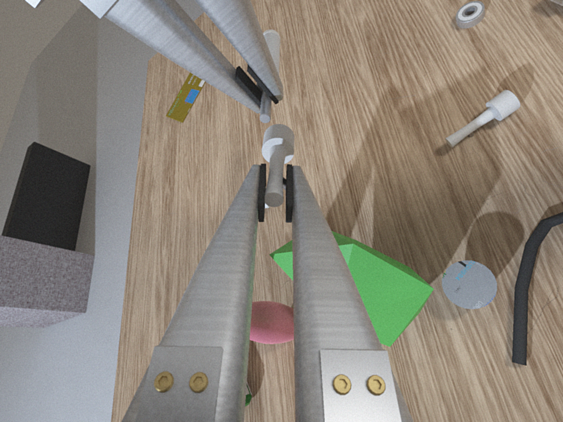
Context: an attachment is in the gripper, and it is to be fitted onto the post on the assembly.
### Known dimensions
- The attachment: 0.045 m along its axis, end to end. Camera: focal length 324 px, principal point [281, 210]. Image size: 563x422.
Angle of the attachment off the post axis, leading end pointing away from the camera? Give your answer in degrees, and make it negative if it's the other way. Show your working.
If it were straight, the attachment would be seen about 38° from end-on
It's seen about 33° from end-on
Its tail end leans 38 - 33 = 5° nearer to the camera, so its leading end points further from the camera
Answer: 5

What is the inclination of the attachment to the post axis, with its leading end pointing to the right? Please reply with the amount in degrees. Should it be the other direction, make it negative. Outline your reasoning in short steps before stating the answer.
Leading end at [279, 137]
30 mm back along its center line: [275, 176]
If it were straight, that would be at [278, 181]
The difference has a component of 2.8 px to the left
At about 2.33 px/mm, that's 2.8 / 2.33 = 1.2 mm
Its tail end leans asin(1.2 / 30) = 2° that way, so its leading end points to the right
Answer: 2

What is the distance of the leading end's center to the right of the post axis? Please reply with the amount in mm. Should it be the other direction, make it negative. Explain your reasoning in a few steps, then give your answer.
Leading end at [279, 137], post at [265, 118]
Gap along the axis ≈ 6.3 mm
Pushed straight on, it lands at [279, 129]
Its miss has a component of 14.7 px to the right
Scale that way ≈ 2.02 px/mm
Offset = 14.7 / 2.02 = 7.3 mm
Answer: 7.3

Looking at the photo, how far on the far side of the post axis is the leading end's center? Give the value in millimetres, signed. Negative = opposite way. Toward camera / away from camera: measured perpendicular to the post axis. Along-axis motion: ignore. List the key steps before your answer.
Leading end at [279, 137], post at [265, 118]
Gap along the axis ≈ 6.3 mm
Pushed straight on, it lands at [279, 129]
Its miss has a component of 9.6 px further from the camera
Scale that way ≈ 1.69 px/mm
Offset = 9.6 / 1.69 = 5.7 mm
Answer: 5.7

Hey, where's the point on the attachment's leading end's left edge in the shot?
[264, 136]

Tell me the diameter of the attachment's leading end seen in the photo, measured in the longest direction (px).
30 px

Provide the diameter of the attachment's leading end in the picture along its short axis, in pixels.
26 px

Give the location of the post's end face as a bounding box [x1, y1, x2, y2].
[259, 114, 270, 123]

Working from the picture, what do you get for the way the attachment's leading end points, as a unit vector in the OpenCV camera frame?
[0.04, -0.71, 0.70]

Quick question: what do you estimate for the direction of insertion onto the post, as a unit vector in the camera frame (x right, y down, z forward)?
[0.01, -0.78, 0.63]
